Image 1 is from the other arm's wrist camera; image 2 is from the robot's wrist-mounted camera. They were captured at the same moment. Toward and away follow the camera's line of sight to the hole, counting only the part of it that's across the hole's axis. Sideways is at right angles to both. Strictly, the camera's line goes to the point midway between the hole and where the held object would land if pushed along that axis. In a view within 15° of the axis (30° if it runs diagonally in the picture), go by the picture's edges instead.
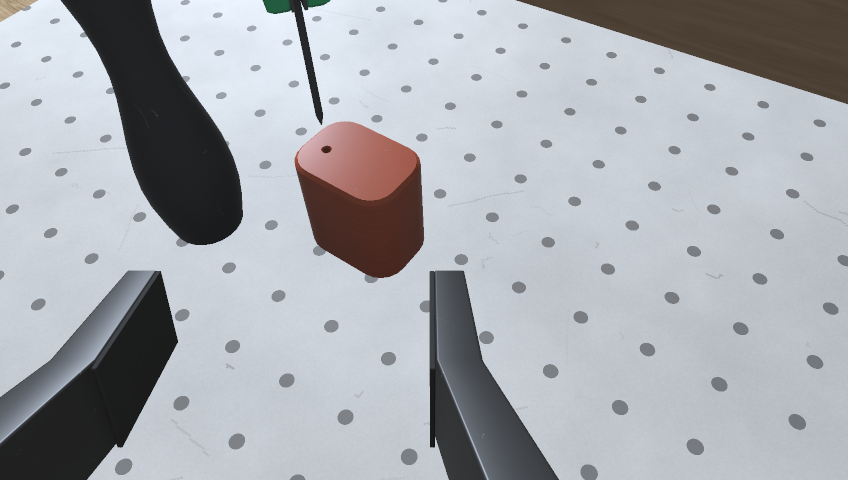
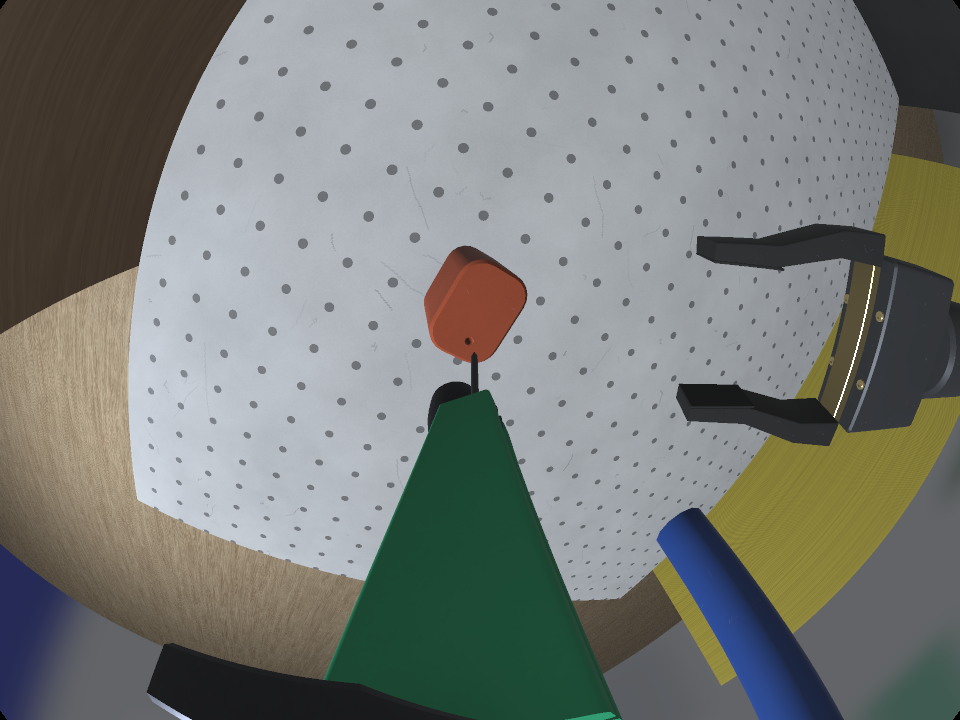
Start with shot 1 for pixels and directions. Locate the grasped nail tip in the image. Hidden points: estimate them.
(321, 124)
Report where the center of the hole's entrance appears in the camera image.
(326, 149)
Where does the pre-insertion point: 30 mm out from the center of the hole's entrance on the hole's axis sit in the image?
(312, 80)
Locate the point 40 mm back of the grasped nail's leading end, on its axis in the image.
(297, 9)
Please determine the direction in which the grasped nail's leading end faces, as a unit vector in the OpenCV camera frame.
[0.07, 0.74, 0.67]
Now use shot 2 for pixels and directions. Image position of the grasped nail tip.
(474, 352)
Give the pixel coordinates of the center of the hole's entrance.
(469, 341)
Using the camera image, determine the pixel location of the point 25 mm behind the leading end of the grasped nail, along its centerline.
(474, 387)
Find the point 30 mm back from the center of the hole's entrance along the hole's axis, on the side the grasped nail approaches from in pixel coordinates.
(483, 374)
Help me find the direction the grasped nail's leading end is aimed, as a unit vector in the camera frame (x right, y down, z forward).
[-0.02, -0.48, 0.88]
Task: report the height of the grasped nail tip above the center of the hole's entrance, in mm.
11.5 mm
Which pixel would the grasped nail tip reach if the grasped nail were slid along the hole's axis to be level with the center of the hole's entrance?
(469, 341)
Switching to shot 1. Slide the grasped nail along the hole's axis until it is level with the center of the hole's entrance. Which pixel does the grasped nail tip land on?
(326, 149)
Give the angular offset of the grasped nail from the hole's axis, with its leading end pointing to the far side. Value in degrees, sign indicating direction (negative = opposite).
-10
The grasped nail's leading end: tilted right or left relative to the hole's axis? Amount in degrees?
0 degrees
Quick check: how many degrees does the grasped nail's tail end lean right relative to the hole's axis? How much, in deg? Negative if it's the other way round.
0
